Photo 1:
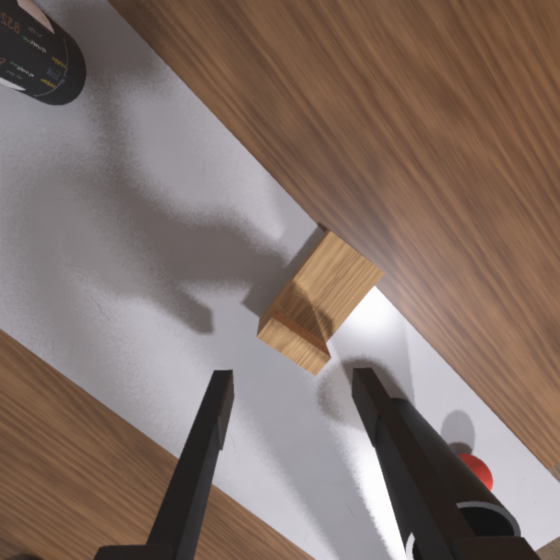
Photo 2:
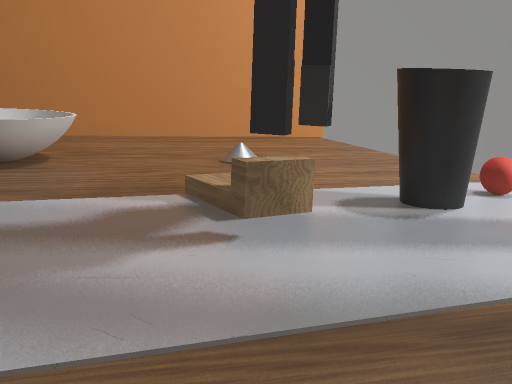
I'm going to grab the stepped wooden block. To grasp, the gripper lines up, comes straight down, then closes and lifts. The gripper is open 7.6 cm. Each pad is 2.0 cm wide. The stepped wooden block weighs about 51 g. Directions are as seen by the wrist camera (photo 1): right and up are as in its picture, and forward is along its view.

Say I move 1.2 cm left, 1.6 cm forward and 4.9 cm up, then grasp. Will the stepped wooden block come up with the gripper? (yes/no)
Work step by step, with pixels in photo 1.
Open fingertips: (219, 304) and (328, 303)
Their height above the table: 2.8 cm
Way in: clear.
The fingers overlap it by 0.7 cm from their tips.
They only catch its edge, so the first finger pushes it aside.
Answer: no
